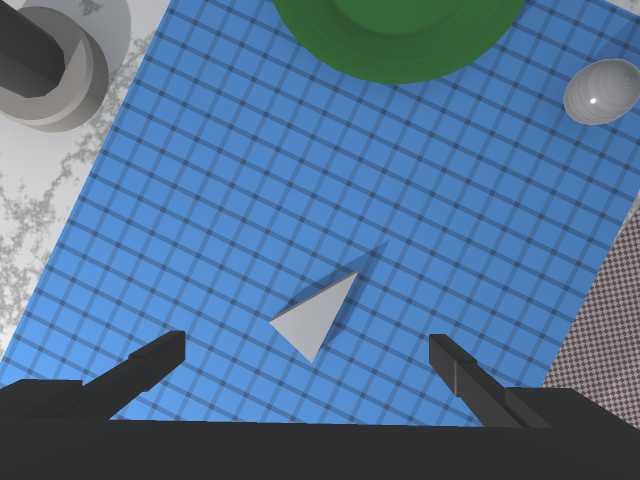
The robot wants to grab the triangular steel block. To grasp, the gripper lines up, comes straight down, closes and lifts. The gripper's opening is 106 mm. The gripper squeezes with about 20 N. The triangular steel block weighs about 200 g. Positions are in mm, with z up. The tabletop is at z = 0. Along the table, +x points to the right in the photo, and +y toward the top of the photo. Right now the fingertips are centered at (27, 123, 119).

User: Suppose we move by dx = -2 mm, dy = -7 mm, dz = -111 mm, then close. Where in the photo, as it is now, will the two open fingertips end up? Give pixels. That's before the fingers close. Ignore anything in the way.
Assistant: (245, 308) and (383, 309)

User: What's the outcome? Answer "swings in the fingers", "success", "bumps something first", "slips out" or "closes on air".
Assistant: success
